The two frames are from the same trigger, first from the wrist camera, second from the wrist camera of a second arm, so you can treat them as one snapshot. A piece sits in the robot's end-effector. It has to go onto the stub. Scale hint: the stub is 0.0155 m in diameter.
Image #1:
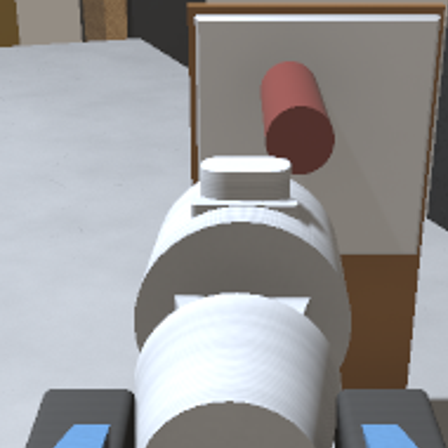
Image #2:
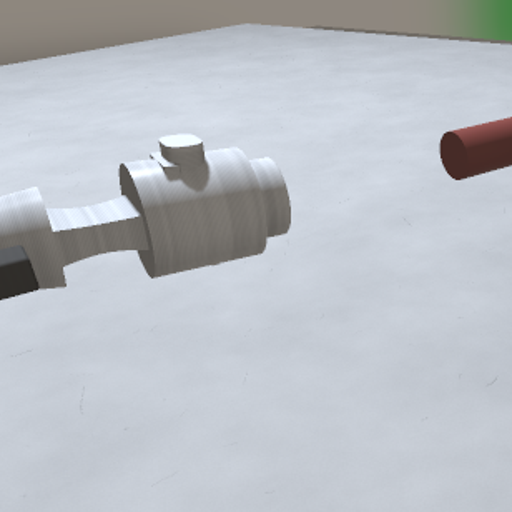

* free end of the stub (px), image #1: (300, 141)
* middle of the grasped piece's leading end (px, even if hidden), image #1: (248, 243)
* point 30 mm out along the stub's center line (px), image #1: (309, 182)
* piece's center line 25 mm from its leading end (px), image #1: (244, 294)
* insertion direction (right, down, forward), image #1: [0.00, -0.49, 0.87]
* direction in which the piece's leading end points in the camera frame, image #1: [0.04, -0.44, 0.90]
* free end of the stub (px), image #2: (453, 156)
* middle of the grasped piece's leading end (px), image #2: (276, 196)
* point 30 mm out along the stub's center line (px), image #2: (370, 177)
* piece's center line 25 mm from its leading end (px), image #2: (186, 212)
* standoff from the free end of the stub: 54.7 mm
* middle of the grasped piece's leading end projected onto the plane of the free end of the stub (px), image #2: (432, 156)
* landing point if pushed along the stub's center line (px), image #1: (245, 154)
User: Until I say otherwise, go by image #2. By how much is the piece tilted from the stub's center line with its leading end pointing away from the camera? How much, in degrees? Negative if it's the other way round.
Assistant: -0.8
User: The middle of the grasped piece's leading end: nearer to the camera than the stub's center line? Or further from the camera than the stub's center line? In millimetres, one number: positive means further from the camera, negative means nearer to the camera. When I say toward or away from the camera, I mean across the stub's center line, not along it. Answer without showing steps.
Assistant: 12.4
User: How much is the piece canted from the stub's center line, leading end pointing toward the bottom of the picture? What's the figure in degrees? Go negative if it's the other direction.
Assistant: 3.6
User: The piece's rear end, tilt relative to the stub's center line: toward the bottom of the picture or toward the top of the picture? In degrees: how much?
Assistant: 3.6° up
